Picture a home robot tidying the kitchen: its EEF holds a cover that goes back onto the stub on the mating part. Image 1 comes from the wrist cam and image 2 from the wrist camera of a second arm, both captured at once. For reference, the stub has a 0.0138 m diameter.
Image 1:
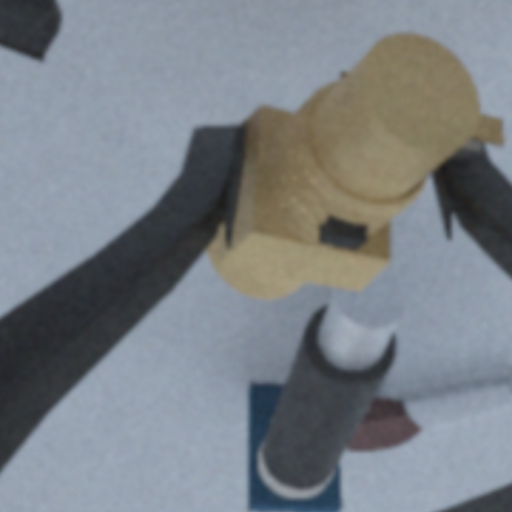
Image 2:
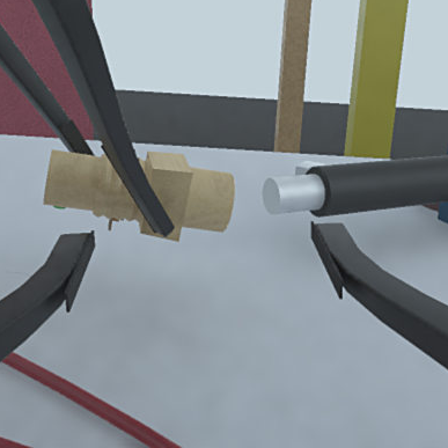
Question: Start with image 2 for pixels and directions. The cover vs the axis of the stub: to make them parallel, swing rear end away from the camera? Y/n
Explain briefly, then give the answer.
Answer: If it were straight, the cover would be seen about 66° from end-on
It's seen about 76° from end-on
Its rear end leans 76 - 66 = 10° away from the camera, so its leading end points toward the camera
=> No
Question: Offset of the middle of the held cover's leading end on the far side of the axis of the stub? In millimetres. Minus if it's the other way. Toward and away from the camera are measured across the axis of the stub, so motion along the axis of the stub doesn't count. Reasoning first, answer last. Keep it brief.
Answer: Image 2: leading end at (226, 202), stub at (271, 196)
Image 1: leading end at (259, 244), stub at (370, 296)
Let g be the gap along the axis, d the offset away from image 2's camera, and s the offset downward in image 2
s ≈ 0.6 mm
In image 2 it looks 14.1 mm out along the axis: 0.88 g + 0.47 d = 14.1
In image 1 it looks -19.8 mm across the axis (right is positive): 0.72 d - 0.69 s = -19.8
Solving: g = 30.4 mm, d = -26.9 mm
=> -26.9
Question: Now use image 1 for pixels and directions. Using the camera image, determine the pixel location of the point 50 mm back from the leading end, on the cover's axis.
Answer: (405, 107)
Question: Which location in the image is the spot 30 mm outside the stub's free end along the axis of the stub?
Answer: (407, 213)
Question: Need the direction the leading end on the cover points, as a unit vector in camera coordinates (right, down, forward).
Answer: [-0.47, 0.50, 0.73]
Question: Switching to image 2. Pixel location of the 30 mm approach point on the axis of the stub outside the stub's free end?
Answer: (196, 203)
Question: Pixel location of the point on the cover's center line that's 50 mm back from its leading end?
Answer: (63, 179)
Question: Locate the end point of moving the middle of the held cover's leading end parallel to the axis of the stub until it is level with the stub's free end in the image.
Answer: (308, 194)
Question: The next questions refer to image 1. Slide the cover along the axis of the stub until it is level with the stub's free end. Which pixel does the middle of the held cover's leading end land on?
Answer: (238, 328)
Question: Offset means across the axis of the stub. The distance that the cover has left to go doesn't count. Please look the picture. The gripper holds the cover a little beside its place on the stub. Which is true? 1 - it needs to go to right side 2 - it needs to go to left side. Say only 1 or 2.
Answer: 1
